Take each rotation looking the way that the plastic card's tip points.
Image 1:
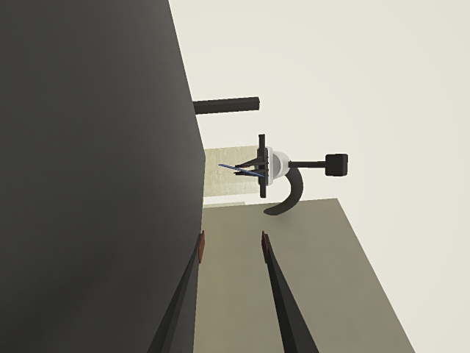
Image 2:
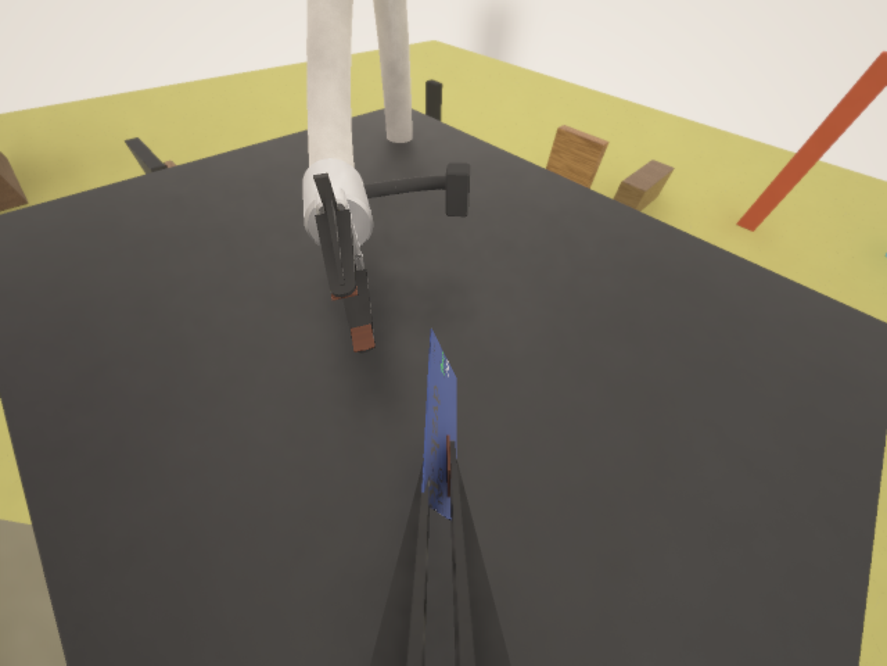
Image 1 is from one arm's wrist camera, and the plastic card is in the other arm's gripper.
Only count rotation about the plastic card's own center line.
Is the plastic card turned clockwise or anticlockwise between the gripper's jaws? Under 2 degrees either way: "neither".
anticlockwise
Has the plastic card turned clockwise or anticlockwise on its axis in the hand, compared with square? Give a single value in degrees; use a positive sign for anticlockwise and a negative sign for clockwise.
17
